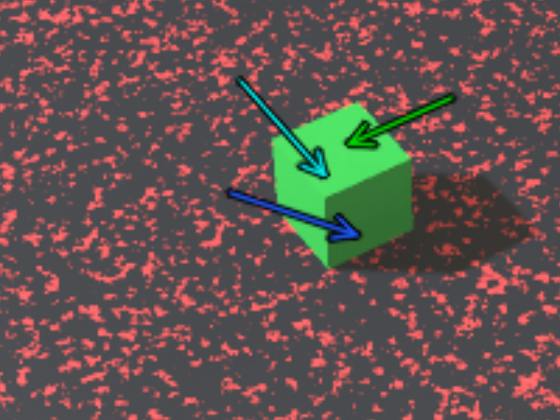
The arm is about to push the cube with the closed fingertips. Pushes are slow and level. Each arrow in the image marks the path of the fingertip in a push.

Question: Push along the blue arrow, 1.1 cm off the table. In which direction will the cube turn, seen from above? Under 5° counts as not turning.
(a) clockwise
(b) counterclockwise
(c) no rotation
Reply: b
